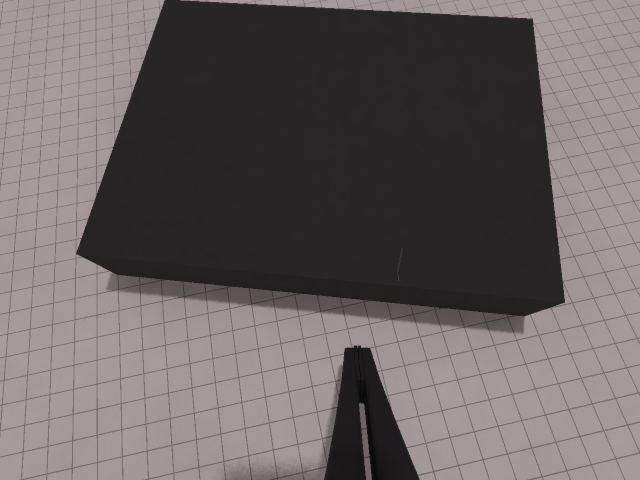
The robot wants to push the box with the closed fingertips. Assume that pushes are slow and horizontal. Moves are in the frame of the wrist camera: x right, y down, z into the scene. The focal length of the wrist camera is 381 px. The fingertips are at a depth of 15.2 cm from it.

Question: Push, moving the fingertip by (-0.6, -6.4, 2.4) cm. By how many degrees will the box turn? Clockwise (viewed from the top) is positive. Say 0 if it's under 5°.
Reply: 0
